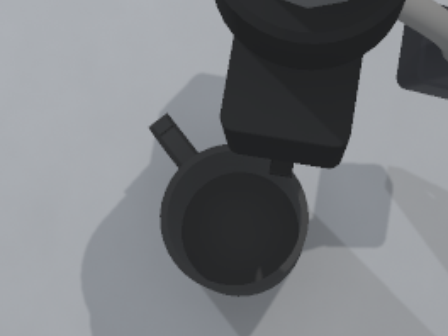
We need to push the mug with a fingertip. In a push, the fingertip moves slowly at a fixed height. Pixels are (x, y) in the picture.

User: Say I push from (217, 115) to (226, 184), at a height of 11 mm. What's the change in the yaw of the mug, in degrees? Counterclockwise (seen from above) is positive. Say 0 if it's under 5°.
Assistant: 0
